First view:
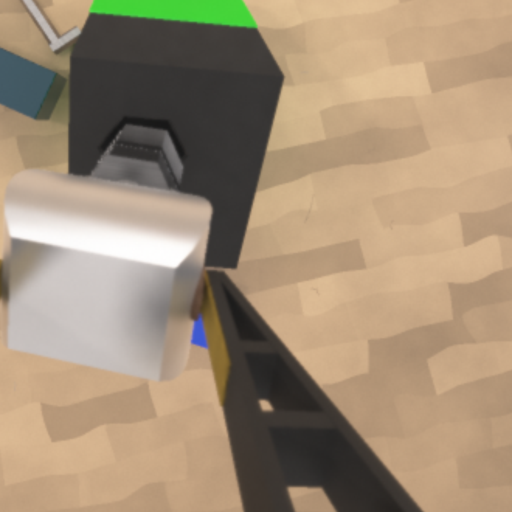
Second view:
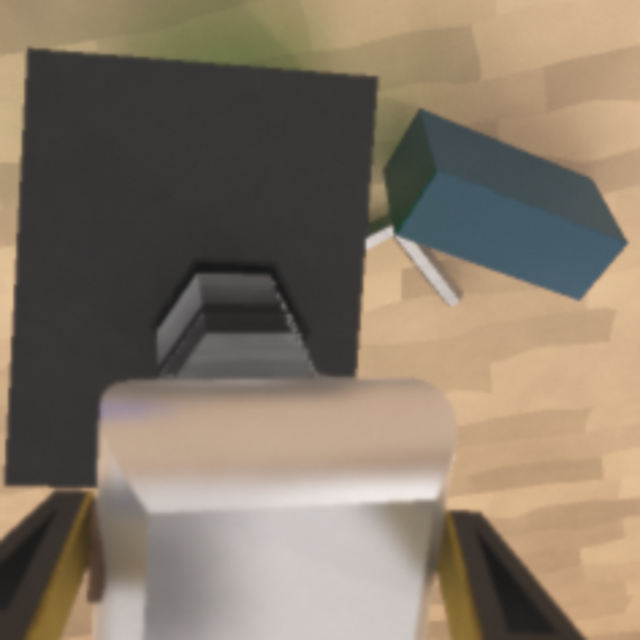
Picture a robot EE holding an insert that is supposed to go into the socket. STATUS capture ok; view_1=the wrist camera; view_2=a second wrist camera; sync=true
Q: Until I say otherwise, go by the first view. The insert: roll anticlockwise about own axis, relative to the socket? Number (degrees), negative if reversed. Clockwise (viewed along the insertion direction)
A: 0
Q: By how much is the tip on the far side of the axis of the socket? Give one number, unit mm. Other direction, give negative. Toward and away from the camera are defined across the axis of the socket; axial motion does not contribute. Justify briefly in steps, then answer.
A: The first view: tip at (143, 158), socket at (142, 151)
The second view: tip at (229, 329), socket at (230, 328)
Let g be the gap along the axis, d the offset away from the first view's camera, and s the offset to the right in the first view
s ≈ 0.3 mm
In the first view it looks 2.3 mm out along the axis: 0.57 g + 0.82 d = 2.3
In the second view it looks 0.2 mm out along the axis: 0.23 g - 0.97 d + 0.11 s = 0.2
Solving: g = 3.2 mm, d = 0.6 mm
Answer: 0.6
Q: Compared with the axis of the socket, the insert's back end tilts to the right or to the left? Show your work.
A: Tip at (143, 158)
50 mm back along its center line: (111, 244)
If it were straight, that would be at (136, 281)
The difference has a component of 27.1 px to the left
At about 4.22 px/mm, that's 27.1 / 4.22 = 6.4 mm
Its back end leans asin(6.4 / 50) = 7° that way, so its tip points to the right
Answer: left
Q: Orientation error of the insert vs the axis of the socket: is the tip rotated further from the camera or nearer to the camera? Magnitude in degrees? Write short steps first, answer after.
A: If it were straight, the insert would be seen about 36° from end-on
It's seen about 25° from end-on
Its back end leans 36 - 25 = 11° nearer to the camera, so its tip points further from the camera
Answer: 11° further
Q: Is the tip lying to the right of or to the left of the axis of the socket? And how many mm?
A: 0.3 mm right
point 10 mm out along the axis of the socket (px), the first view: (141, 169)
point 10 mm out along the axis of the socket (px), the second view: (229, 340)
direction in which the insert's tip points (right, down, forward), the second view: [-0.22, -0.26, 0.94]
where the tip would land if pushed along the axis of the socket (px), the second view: (229, 325)
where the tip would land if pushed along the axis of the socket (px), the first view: (143, 153)
